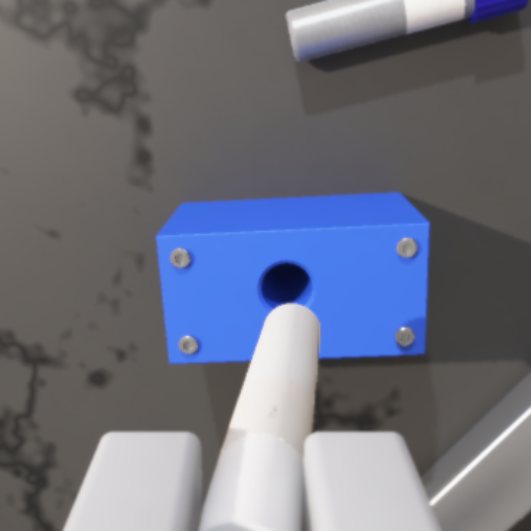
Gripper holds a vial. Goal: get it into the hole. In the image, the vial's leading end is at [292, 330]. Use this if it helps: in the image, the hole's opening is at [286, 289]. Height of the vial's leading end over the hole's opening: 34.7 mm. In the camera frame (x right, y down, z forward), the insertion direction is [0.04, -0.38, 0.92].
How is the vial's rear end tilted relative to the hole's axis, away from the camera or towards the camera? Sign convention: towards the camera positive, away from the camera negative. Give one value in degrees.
+1
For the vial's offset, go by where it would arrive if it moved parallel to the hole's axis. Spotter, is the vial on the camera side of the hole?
Yes
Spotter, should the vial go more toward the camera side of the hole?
No
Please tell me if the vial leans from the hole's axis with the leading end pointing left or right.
right
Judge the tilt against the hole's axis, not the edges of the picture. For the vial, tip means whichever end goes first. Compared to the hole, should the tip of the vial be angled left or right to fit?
Left.
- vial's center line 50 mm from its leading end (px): [269, 437]
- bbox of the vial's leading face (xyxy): [266, 305, 318, 354]
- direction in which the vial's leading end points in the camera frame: [0.12, -0.37, 0.92]
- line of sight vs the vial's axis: 18°
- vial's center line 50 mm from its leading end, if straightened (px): [296, 440]
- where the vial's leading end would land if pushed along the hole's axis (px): [290, 285]
